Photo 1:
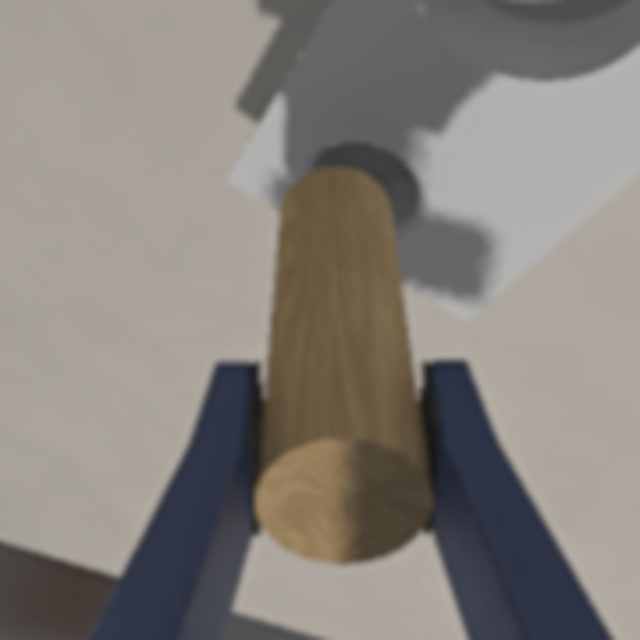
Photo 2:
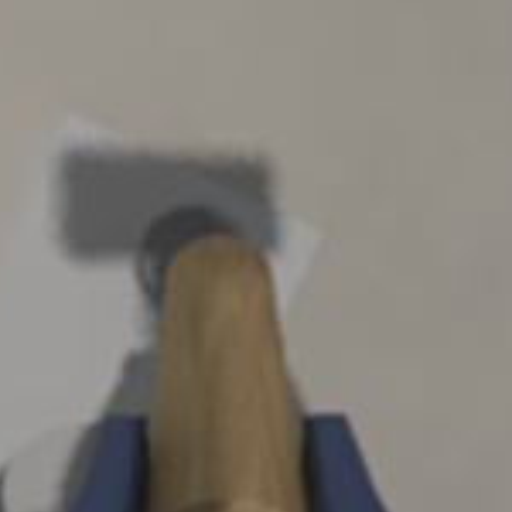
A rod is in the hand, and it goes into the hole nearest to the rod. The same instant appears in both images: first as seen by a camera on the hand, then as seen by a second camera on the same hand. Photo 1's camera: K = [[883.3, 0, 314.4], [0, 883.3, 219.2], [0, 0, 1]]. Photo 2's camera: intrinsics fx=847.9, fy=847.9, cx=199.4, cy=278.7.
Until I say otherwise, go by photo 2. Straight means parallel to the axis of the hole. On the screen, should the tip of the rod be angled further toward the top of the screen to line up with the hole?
No
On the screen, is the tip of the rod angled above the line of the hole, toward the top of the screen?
Yes
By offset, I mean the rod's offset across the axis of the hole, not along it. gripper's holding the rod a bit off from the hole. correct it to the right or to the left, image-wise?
to the left
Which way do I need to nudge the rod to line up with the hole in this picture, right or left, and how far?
Left, 3.2 mm
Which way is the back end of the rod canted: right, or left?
It's canted left.
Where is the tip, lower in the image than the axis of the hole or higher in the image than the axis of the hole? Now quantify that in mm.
lower, 2.5 mm
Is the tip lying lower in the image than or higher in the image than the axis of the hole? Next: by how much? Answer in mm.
lower, 2.5 mm
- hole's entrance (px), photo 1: [362, 192]
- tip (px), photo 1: [335, 217]
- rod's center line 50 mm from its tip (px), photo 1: [339, 346]
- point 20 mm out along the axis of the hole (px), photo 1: [339, 247]
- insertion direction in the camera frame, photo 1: [0.30, -0.67, 0.68]
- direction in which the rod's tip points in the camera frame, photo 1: [0.01, -0.49, 0.87]
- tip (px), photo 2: [219, 283]
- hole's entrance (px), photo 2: [192, 262]
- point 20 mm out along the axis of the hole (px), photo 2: [216, 281]
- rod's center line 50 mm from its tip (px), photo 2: [223, 408]
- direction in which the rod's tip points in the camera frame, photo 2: [0.01, -0.49, 0.87]
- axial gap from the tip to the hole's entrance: 12.9 mm
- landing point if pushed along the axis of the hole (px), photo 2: [204, 271]
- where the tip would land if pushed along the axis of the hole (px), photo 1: [350, 182]
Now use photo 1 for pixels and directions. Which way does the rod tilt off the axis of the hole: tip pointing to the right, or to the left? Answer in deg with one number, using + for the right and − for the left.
-12
